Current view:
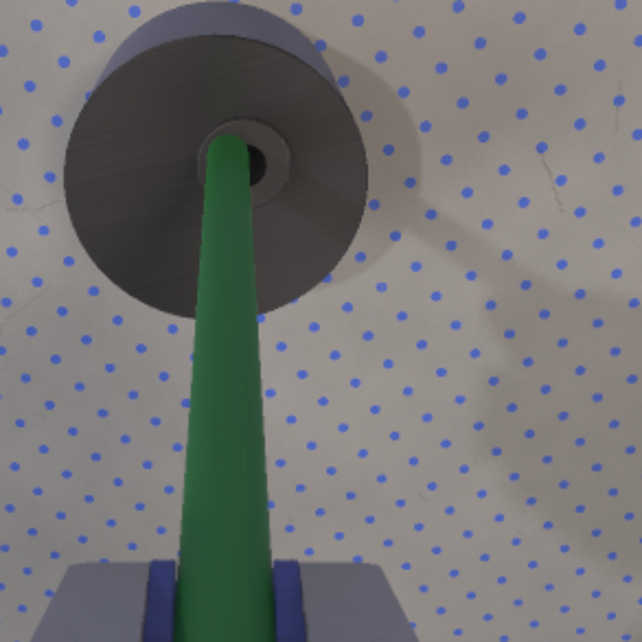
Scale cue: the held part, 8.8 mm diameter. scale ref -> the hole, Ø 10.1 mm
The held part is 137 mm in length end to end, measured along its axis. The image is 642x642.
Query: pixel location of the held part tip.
(227, 153)
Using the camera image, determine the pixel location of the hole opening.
(244, 165)
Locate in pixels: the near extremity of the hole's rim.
(243, 144)
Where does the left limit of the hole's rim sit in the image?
(221, 166)
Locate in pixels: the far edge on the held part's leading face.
(228, 172)
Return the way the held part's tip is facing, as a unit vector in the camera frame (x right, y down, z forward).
[0.01, -0.37, 0.93]
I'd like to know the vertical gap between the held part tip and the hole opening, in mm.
2.7
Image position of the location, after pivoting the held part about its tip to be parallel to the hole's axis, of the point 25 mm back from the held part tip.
(228, 194)
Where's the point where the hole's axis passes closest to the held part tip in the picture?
(244, 169)
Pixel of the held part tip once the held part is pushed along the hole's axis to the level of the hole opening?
(227, 150)
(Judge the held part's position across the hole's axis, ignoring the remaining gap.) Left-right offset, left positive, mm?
3.4 mm
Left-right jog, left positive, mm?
-3.4 mm
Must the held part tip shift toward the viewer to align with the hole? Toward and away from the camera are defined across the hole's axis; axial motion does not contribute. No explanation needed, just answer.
No
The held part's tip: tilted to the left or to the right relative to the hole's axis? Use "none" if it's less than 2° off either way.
none
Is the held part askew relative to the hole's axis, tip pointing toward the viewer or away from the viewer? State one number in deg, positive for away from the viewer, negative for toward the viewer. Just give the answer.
-0.7
